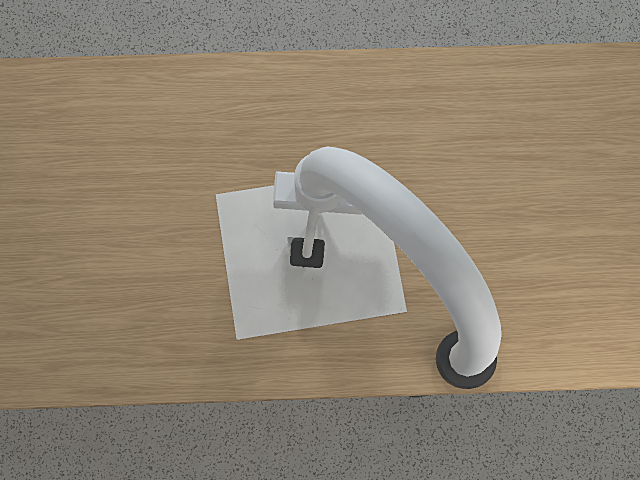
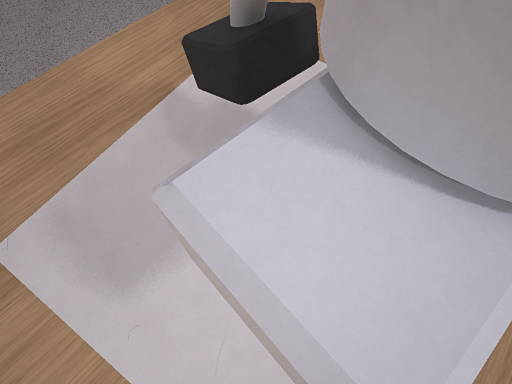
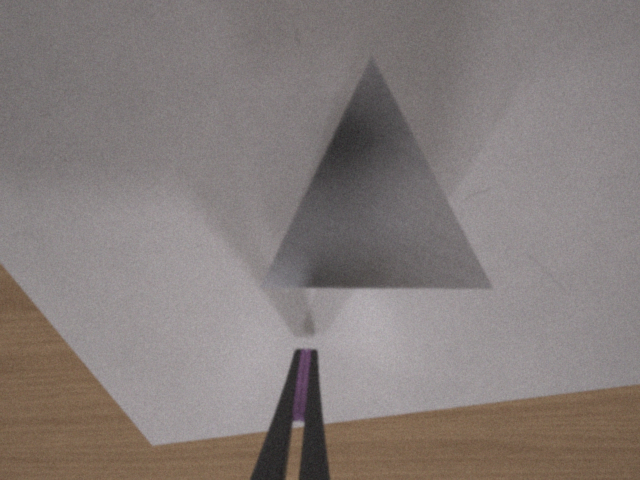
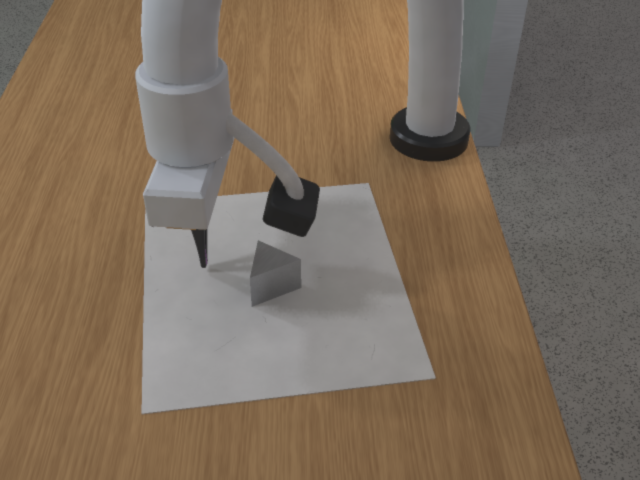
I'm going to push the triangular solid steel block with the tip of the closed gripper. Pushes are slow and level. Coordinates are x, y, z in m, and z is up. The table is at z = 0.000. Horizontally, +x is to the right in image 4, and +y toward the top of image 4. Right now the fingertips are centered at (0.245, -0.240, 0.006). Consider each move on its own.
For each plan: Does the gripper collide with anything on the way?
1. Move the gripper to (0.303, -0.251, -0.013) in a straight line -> Yes.
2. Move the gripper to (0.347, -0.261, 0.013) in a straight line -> Yes.
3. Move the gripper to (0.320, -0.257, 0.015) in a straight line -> Yes.
